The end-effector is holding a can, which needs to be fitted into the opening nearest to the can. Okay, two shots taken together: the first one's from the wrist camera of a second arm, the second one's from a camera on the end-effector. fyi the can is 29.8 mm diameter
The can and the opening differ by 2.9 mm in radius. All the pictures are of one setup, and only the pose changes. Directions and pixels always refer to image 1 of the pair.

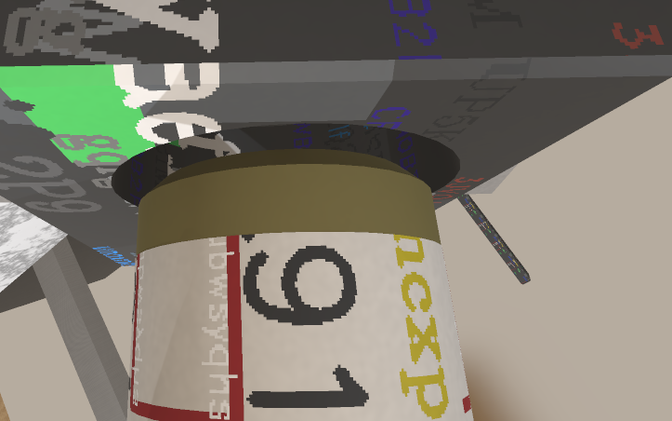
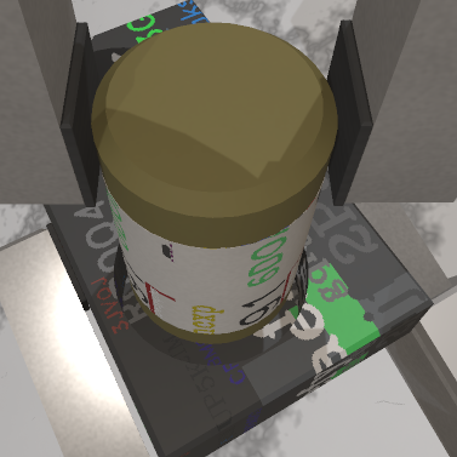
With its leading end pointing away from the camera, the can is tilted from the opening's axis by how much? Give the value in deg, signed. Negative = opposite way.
0.0

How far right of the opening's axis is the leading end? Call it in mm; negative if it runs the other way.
0.0

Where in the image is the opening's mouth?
x=279, y=189

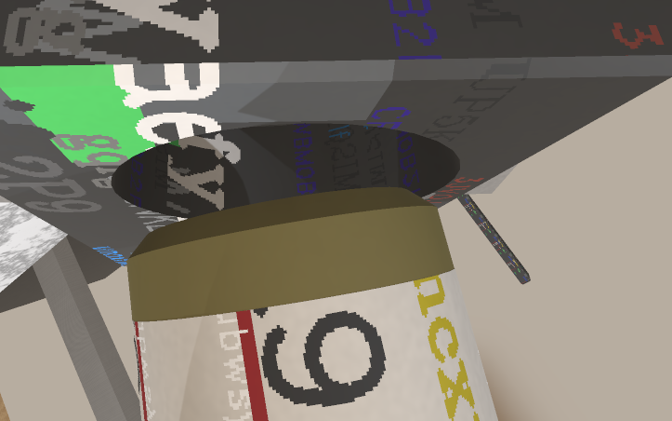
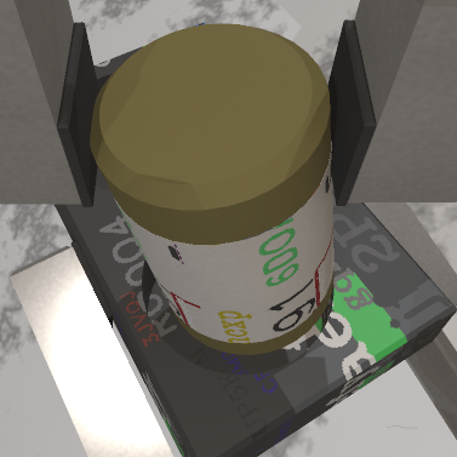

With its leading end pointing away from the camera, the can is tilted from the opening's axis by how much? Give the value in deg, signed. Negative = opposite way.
-6.2

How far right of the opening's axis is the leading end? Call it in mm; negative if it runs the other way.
-0.7

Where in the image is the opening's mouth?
x=279, y=189

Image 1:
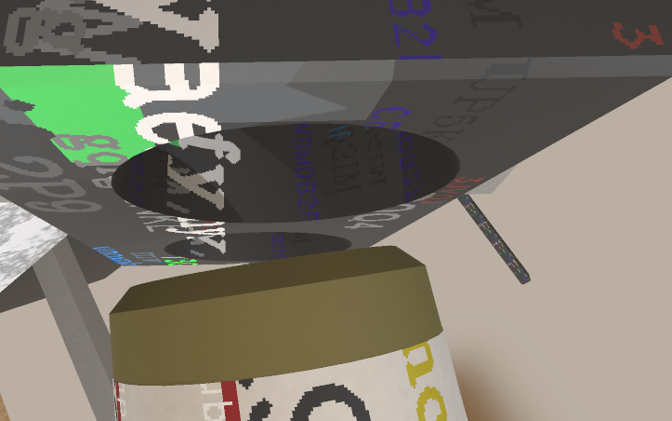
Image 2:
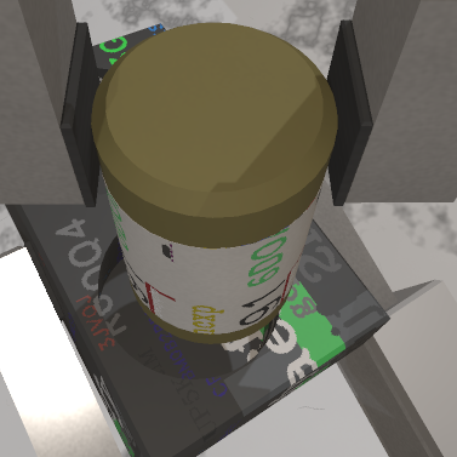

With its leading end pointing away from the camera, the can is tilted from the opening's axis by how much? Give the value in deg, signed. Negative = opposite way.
-4.2

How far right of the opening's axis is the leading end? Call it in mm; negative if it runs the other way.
-2.2

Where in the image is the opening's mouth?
x=279, y=189

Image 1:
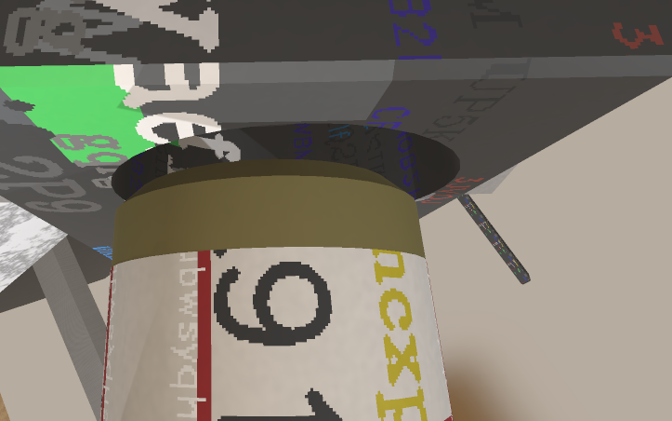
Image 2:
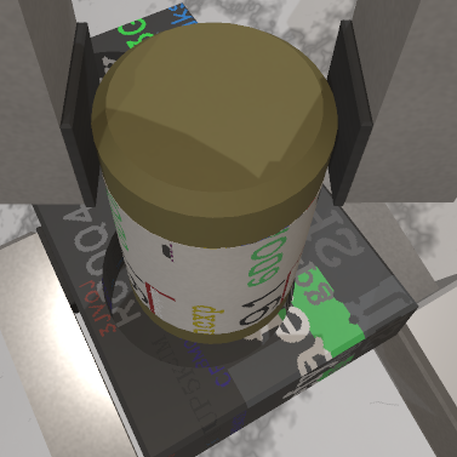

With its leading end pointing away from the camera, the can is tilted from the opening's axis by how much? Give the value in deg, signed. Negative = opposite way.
0.0

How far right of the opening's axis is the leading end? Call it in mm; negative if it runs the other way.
-2.0

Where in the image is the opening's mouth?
x=279, y=189
